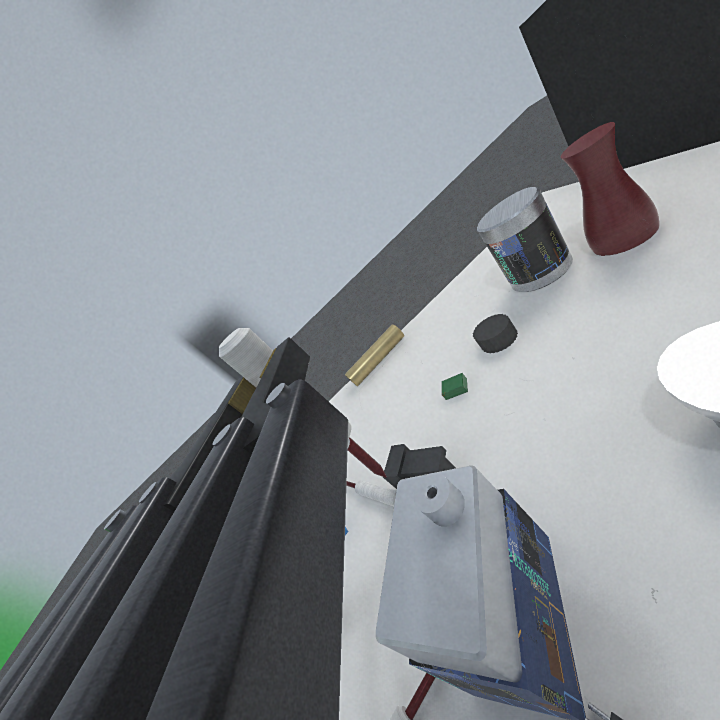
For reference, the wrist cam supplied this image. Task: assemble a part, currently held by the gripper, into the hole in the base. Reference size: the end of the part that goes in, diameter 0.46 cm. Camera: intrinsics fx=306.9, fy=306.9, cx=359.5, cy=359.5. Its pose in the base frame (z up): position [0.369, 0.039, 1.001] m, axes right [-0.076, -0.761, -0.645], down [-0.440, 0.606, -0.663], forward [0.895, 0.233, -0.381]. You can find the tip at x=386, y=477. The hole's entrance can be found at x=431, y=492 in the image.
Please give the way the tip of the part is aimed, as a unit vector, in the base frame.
[0.07, 0.06, -1.00]

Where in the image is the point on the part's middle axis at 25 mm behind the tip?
x=351, y=446

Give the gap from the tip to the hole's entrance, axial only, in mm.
14.9

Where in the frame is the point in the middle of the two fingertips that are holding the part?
x=271, y=370

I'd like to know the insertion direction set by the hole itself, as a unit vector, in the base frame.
[0.00, 0.00, -1.00]

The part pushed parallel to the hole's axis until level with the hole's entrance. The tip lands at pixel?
x=405, y=493

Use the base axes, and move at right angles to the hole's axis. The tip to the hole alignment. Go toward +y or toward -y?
-y

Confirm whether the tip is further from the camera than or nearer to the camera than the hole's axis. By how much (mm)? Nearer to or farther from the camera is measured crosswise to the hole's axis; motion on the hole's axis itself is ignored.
11.1 mm further

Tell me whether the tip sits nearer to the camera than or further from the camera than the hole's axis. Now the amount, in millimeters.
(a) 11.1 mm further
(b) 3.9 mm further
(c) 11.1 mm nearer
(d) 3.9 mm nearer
a

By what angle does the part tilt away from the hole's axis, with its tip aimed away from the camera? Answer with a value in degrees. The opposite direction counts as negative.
5

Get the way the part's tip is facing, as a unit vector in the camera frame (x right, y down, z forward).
[0.59, 0.67, 0.45]

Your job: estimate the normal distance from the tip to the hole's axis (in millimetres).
13.6
